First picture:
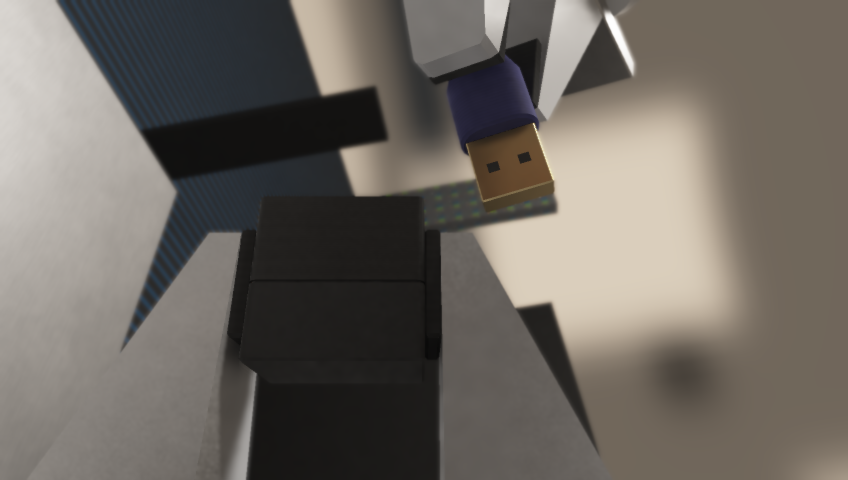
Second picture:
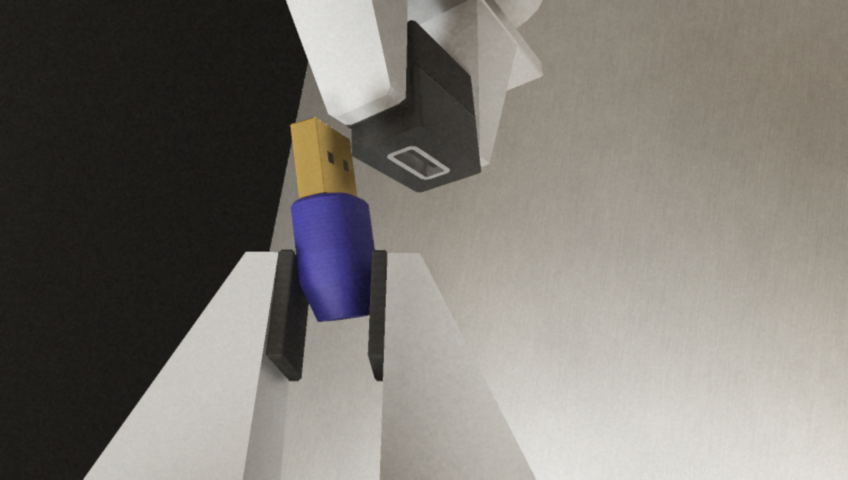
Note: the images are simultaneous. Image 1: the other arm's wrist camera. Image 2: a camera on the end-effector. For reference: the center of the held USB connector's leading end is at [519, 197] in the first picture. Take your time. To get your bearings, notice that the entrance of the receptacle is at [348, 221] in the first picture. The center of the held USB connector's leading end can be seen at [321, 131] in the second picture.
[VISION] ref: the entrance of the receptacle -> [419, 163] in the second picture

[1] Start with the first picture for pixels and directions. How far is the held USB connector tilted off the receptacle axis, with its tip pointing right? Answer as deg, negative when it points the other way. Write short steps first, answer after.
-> Tip at [519, 197]
20 mm back along its center line: [489, 103]
If it were straight, that would be at [511, 100]
The difference has a component of 21.7 px left
At about 5.58 px/mm, that's 21.7 / 5.58 = 3.9 mm
Its back end leans asin(3.9 / 20) = 11° that way, so its tip points right
Final answer: 11
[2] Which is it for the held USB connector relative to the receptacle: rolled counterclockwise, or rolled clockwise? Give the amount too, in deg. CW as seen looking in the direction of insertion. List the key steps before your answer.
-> Across its tip, its midline runs from [484, 208] to [555, 187]
Matched to the receptacle, that would run from [483, 203] to [554, 191]
So it's rolled about 14° clockwise
Final answer: Clockwise, 14 degrees
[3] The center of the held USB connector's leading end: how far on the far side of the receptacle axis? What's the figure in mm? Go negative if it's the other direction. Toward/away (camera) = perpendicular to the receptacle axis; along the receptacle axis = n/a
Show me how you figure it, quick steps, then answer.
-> The first picture: tip at [519, 197], receptacle at [348, 221]
The second picture: tip at [321, 131], receptacle at [419, 163]
Let g be the gap along the axis, d the offset away from the first picture's camera, and s the offset to the right in the first picture
s ≈ 27.6 mm
In the first picture it looks 5.7 mm out along the axis: 0.9 g - 0.44 d + 0.08 s = 5.7
In the second picture it looks -15.4 mm across the axis (right is positive): -0.86 d - 0.51 s = -15.4
Solving: g = 4.6 mm, d = 1.5 mm
Final answer: 1.5
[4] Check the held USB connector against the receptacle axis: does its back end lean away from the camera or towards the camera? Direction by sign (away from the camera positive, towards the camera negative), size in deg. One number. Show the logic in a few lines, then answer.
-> Tip at [519, 197]
20 mm back along its center line: [489, 103]
If it were straight, that would be at [511, 100]
The difference has a component of 1.5 px away from the camera
At about 3.62 px/mm, that's 1.5 / 3.62 = 0.4 mm
Its back end leans asin(0.4 / 20) = 1° that way, so its tip points towards the camera
Final answer: 1
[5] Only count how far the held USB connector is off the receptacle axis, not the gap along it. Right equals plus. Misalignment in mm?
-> 27.6 mm
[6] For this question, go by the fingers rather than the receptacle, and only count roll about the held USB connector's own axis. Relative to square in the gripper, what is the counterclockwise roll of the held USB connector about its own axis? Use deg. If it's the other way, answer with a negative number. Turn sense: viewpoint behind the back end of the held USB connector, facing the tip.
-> 19
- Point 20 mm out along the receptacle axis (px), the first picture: [355, 118]
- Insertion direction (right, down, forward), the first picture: [0.00, 0.91, -0.42]
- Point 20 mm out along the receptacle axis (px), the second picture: [426, 257]
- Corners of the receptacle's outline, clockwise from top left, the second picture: [392, 156], [412, 148], [445, 170], [426, 177]
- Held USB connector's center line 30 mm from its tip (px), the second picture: [345, 317]
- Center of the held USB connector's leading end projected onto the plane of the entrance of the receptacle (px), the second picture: [321, 105]
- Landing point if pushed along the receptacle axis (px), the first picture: [521, 224]
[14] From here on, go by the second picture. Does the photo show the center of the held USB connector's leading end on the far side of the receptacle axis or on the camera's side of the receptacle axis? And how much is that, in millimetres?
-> Camera's side, 21.6 mm
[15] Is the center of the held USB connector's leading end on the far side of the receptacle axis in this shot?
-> No
